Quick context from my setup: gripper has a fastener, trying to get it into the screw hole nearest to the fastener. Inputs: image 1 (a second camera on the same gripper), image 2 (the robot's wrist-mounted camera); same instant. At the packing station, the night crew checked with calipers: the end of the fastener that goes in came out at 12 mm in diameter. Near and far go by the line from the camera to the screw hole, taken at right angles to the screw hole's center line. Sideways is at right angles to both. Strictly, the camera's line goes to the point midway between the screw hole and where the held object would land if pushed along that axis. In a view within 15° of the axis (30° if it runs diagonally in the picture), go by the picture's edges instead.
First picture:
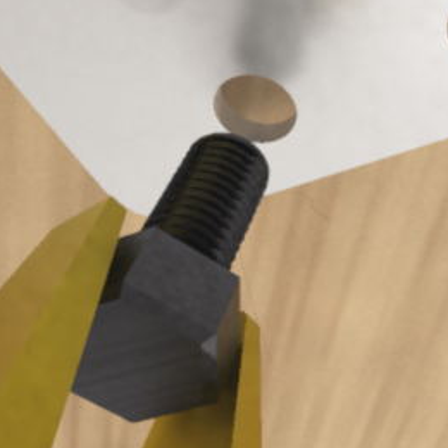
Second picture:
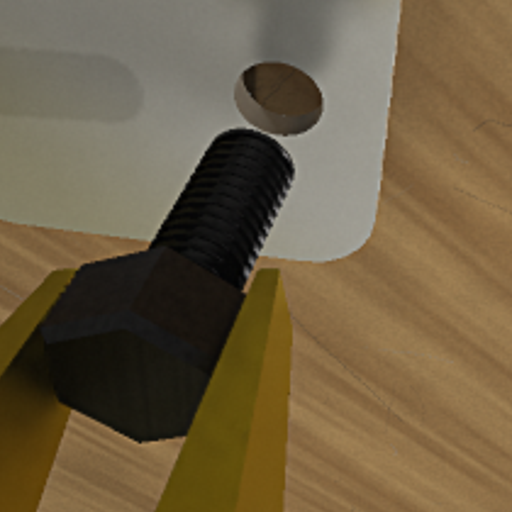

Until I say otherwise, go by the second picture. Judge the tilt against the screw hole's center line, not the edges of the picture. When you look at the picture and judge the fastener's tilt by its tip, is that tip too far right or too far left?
The tip is too far right.
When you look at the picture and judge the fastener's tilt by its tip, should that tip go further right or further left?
The tip should go further left.
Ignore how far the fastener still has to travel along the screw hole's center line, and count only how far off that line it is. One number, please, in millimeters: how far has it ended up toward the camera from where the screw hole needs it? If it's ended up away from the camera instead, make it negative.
-0.6 mm
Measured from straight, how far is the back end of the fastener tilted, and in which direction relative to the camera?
2°, away from the camera
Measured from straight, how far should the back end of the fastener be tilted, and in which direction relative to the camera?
2°, toward the camera
